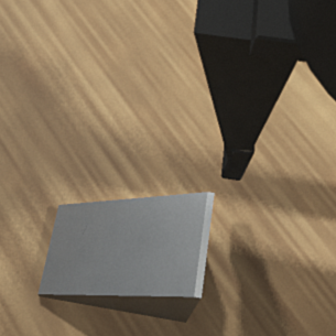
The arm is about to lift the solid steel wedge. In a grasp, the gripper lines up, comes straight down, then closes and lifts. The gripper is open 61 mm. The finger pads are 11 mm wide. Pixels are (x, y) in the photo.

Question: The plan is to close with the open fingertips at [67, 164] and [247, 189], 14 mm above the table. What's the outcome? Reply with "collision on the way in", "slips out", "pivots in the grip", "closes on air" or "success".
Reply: closes on air
